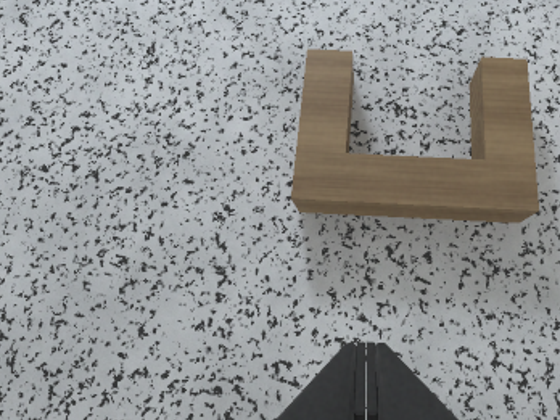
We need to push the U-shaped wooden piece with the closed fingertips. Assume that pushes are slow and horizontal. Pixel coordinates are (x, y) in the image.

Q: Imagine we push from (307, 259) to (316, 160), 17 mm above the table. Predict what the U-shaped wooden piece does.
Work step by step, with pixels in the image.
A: In the image, it goes mostly up.
The center of mass is at (412, 150).
The push's line passes left of the center of mass.
Pushing up, left of the center of mass, turns it clockwise.
Answer: It slides, and turns clockwise by about 15° (seen from above).
